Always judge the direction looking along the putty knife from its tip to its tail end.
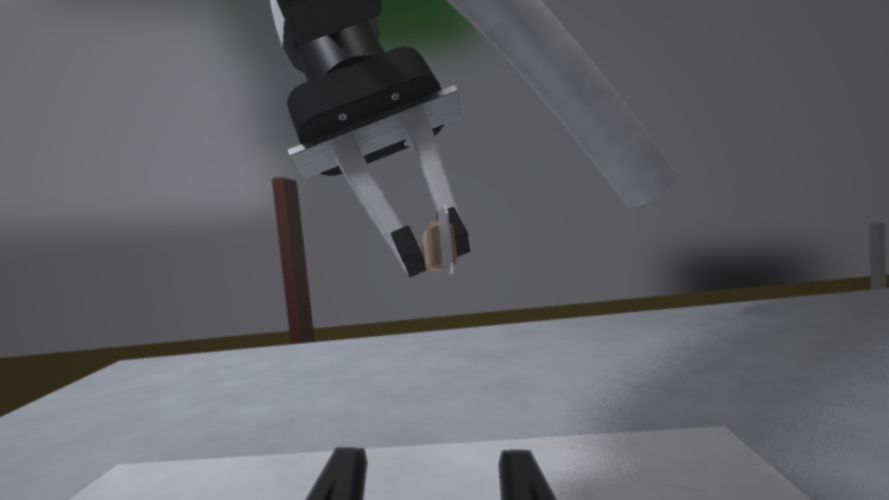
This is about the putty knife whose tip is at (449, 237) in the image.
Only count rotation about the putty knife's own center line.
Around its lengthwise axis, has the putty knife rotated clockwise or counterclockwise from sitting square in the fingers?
clockwise

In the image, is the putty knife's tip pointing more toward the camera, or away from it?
toward
